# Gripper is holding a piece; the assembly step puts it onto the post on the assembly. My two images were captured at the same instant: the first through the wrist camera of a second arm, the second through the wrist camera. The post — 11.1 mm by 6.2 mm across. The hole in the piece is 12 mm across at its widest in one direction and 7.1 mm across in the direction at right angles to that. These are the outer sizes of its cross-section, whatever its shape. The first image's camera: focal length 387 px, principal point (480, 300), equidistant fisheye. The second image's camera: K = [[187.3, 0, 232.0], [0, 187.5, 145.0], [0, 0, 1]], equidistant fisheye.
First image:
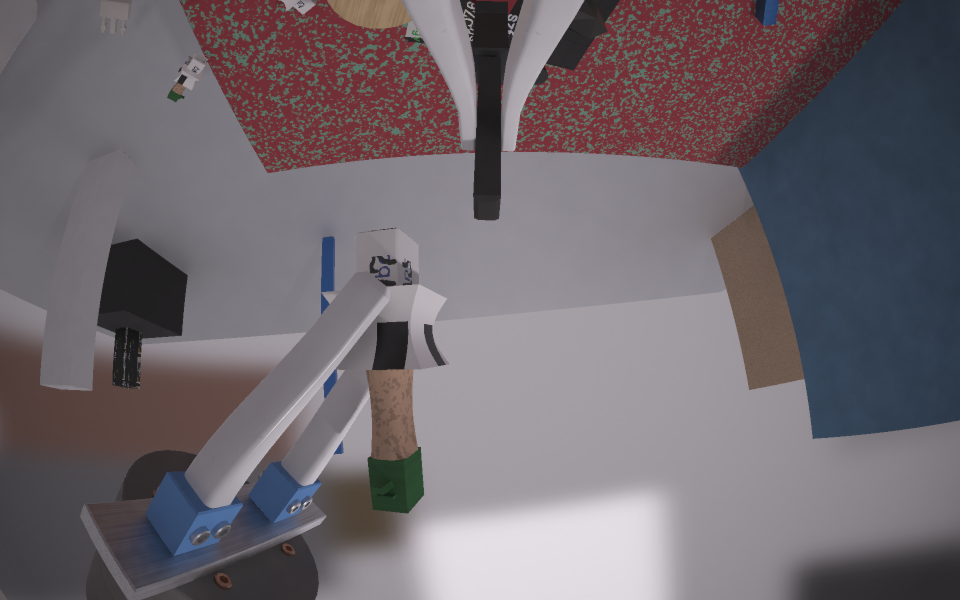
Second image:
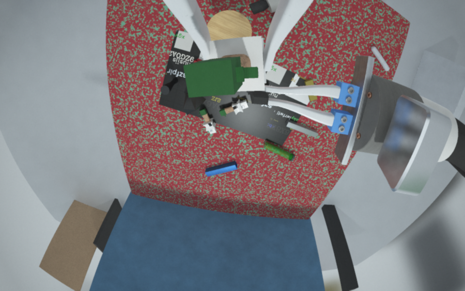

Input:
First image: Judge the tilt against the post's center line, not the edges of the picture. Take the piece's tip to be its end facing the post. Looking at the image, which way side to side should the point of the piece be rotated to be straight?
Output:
Right

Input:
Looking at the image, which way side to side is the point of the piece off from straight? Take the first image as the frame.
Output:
Left

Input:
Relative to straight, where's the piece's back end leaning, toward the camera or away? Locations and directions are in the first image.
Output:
It's leaning away from the camera.

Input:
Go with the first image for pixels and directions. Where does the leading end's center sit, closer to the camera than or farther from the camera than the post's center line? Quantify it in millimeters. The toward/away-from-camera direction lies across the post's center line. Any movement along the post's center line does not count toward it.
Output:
16 mm farther

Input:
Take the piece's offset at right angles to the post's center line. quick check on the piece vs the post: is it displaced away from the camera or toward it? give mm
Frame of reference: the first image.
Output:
away from the camera, 16 mm

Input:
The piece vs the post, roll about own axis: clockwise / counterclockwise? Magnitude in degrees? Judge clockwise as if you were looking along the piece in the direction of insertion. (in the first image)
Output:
9° counterclockwise

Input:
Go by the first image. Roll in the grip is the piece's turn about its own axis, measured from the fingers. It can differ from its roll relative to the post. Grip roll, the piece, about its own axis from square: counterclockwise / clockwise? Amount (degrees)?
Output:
5° counterclockwise

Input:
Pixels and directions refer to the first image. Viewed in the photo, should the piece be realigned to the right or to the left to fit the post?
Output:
Right

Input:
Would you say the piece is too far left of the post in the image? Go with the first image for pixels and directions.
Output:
Yes

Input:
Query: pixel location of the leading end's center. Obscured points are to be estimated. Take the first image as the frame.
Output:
(388, 238)

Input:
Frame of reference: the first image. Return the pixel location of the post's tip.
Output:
(486, 211)

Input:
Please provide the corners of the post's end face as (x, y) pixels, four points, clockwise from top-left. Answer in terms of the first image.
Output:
(478, 201), (495, 202), (494, 220), (478, 220)

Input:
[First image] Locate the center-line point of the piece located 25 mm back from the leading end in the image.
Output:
(389, 332)

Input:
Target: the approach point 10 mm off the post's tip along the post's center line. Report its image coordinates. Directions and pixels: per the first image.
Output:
(485, 250)

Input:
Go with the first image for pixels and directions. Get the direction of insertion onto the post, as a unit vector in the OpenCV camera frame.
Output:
[0.03, -0.96, 0.28]

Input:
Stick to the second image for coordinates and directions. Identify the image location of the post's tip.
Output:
(260, 100)

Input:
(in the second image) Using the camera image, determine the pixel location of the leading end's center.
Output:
(245, 59)

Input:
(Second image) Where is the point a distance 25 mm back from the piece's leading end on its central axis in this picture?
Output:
(238, 63)

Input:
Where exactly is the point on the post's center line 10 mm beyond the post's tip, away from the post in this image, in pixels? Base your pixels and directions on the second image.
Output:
(261, 104)

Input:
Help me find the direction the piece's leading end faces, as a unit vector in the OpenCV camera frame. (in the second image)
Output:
[0.21, -0.50, 0.84]

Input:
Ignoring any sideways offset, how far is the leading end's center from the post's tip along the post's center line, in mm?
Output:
2 mm

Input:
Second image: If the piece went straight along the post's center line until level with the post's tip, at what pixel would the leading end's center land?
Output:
(245, 59)

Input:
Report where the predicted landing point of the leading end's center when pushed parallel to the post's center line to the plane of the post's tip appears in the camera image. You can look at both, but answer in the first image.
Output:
(389, 233)

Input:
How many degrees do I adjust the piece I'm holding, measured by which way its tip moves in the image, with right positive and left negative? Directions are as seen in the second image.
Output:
-9°

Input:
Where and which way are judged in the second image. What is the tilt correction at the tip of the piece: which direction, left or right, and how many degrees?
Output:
Left, 9°
